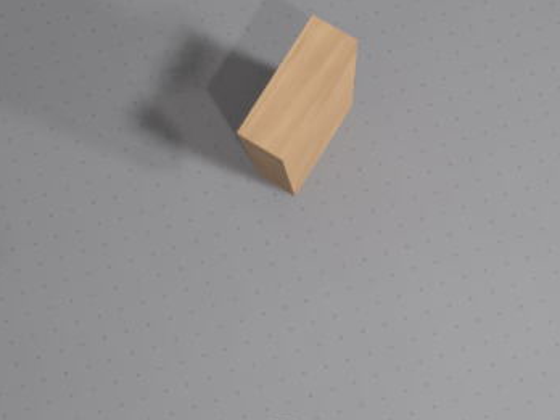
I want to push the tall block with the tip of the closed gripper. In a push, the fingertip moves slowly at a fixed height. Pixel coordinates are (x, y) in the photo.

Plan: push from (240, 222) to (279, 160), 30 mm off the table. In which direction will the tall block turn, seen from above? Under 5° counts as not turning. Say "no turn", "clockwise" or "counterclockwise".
no turn
